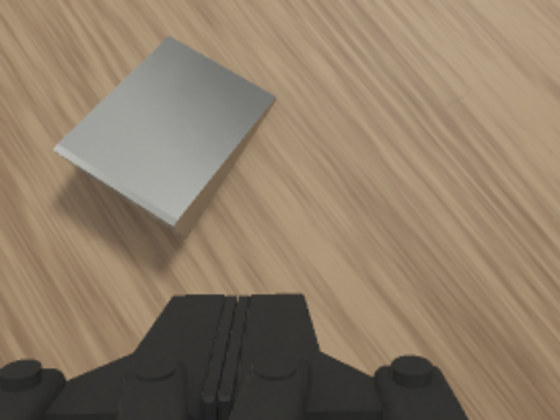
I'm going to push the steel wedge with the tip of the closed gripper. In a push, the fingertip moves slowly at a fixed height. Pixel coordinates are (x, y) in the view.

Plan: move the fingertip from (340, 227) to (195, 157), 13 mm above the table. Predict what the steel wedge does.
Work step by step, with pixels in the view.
In the view, it goes mostly left.
The center of mass is at (161, 144). Projected to the push's height, it's at (158, 140).
The push's line passes through the center of mass.
Pushing left, through the center of mass, slides it with almost no turn.
Answer: It slides along with almost no turn.
